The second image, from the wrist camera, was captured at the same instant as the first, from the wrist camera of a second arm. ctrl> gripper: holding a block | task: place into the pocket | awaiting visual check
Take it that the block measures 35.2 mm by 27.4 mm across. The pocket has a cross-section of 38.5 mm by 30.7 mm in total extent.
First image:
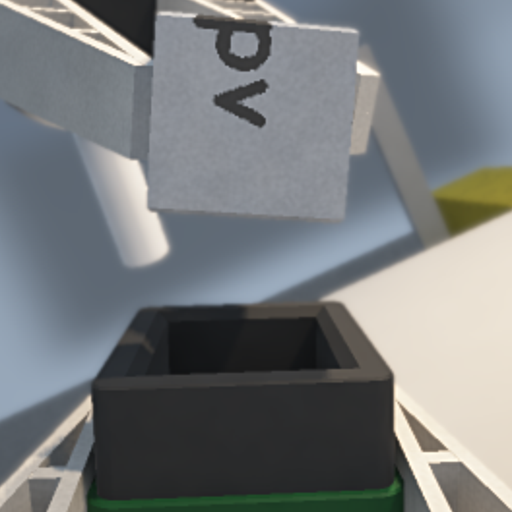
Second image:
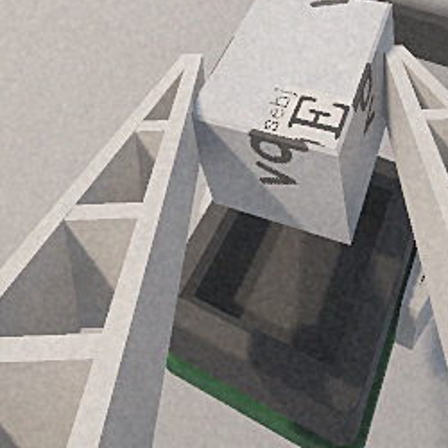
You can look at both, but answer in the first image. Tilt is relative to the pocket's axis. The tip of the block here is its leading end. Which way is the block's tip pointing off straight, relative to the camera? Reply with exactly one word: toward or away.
toward
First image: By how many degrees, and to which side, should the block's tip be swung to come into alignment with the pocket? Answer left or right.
5 degrees, right
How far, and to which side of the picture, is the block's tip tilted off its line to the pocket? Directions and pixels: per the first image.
5° to the left
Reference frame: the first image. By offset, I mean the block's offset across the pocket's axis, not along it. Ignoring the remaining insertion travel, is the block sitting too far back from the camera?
No.
